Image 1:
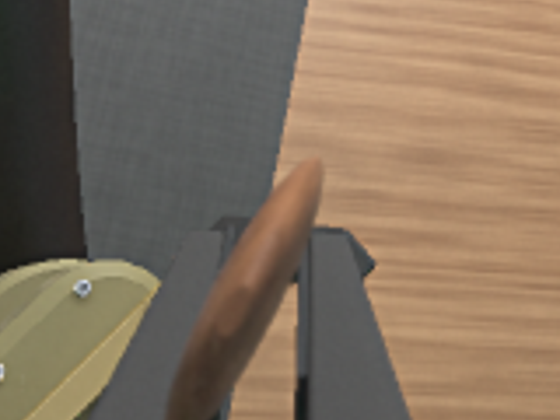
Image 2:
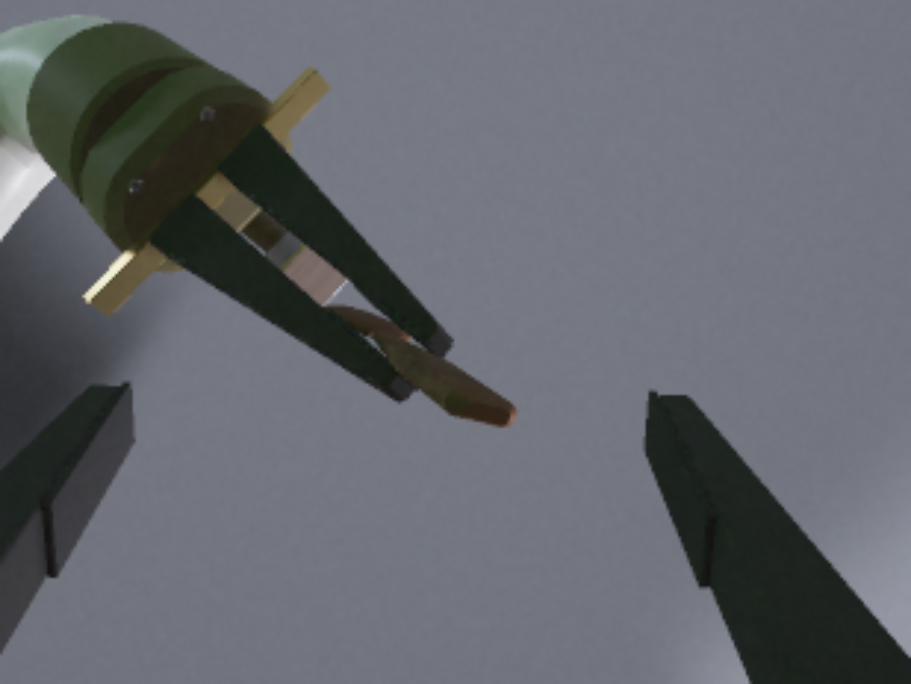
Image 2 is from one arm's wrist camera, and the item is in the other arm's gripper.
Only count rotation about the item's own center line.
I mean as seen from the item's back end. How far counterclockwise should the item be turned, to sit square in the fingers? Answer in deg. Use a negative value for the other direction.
26
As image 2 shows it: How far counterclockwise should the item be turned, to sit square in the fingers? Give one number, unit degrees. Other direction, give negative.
-26
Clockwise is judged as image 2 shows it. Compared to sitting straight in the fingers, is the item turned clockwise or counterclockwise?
Counterclockwise
